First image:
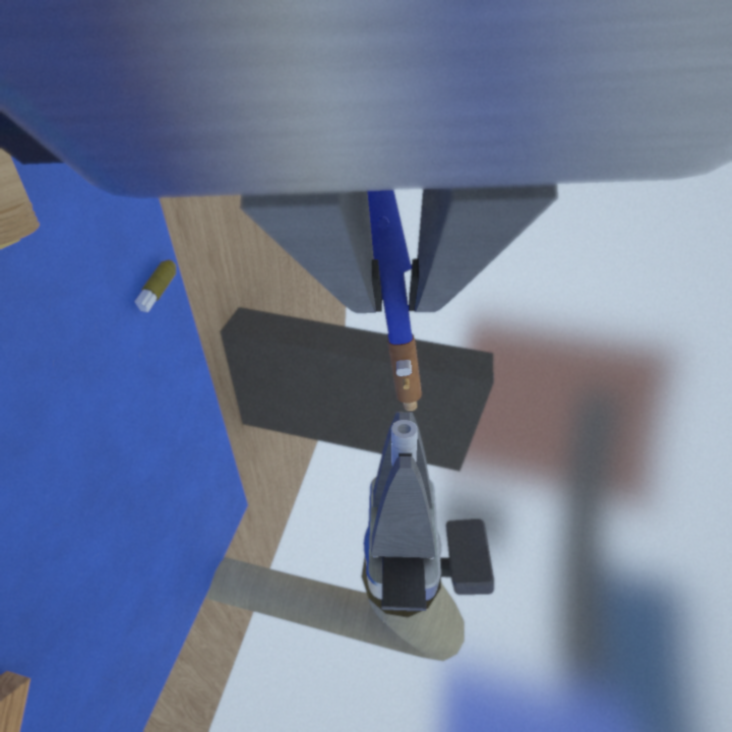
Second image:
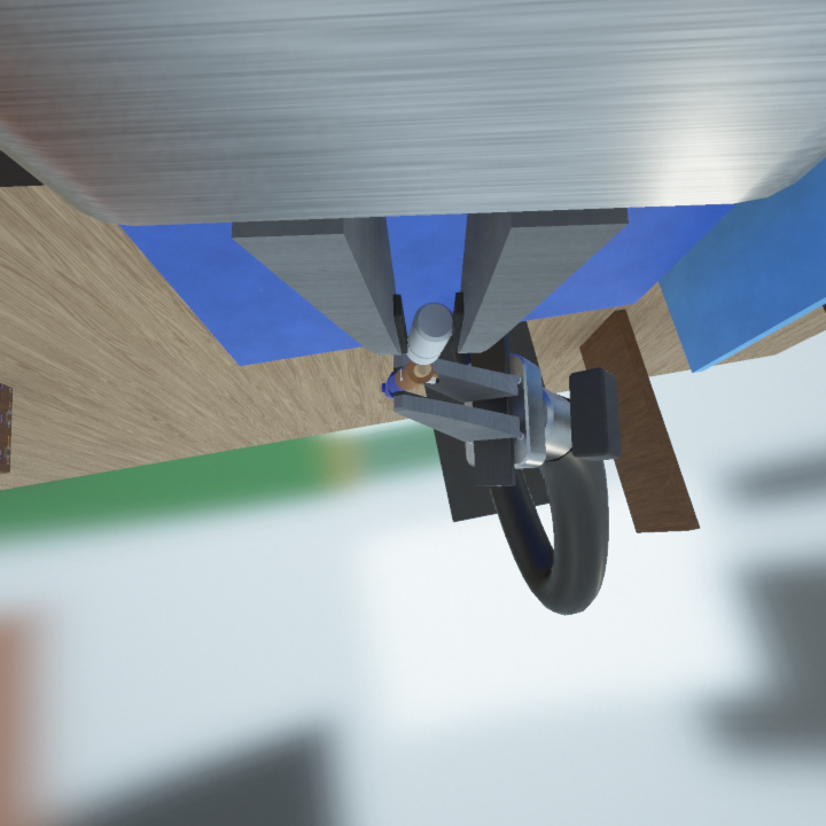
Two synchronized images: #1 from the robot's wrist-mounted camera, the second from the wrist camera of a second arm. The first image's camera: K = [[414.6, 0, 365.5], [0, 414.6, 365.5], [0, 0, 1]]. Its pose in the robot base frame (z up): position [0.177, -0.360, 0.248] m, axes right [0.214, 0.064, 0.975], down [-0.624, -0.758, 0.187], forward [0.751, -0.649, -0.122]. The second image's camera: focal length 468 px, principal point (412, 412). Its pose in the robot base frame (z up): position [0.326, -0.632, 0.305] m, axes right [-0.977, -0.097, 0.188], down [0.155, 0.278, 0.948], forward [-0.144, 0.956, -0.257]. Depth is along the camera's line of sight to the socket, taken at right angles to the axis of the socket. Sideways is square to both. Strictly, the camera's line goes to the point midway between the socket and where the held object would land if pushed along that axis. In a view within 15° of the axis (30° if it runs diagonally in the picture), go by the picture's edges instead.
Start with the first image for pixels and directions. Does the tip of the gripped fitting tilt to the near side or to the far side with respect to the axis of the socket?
Near side
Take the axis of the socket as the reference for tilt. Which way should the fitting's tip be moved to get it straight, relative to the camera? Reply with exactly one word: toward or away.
away
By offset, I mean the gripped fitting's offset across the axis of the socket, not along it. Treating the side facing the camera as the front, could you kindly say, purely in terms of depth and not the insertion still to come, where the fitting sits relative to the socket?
In front of it
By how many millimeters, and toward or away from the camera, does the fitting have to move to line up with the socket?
2.6 mm away from the camera.
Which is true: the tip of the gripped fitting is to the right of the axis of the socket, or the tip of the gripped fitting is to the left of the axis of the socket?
Right
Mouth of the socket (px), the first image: (404, 428)
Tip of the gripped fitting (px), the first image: (410, 406)
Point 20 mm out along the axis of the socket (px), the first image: (404, 394)
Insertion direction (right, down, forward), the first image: [0.05, 0.77, 0.63]
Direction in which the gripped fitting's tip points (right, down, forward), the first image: [0.17, 0.82, 0.55]
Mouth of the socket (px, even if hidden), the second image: (422, 347)
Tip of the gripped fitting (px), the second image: (424, 368)
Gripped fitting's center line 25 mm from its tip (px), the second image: (410, 376)
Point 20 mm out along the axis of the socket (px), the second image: (415, 364)
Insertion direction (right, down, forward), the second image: [0.12, -0.17, -0.98]
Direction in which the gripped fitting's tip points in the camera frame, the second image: [0.20, -0.04, -0.98]
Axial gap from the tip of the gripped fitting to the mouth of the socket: 15.9 mm
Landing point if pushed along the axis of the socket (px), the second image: (431, 355)
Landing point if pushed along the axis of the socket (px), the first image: (409, 433)
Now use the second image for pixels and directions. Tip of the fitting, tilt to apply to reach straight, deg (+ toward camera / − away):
-4°
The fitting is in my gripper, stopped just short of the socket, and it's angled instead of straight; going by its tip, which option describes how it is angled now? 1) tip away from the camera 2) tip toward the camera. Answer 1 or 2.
2
